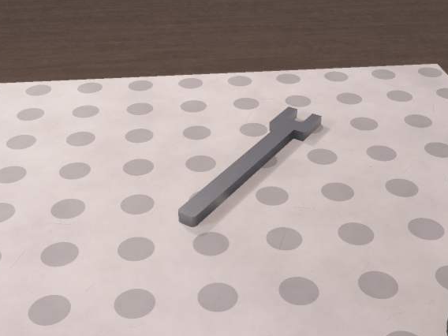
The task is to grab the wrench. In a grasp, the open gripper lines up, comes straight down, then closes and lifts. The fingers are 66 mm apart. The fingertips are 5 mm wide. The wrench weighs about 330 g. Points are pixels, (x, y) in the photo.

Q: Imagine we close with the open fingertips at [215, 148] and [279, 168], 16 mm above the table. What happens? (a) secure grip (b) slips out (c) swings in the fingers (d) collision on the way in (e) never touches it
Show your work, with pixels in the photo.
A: Way in: clear.
Between the pads: nothing. They close 5 mm short of it.
Answer: e
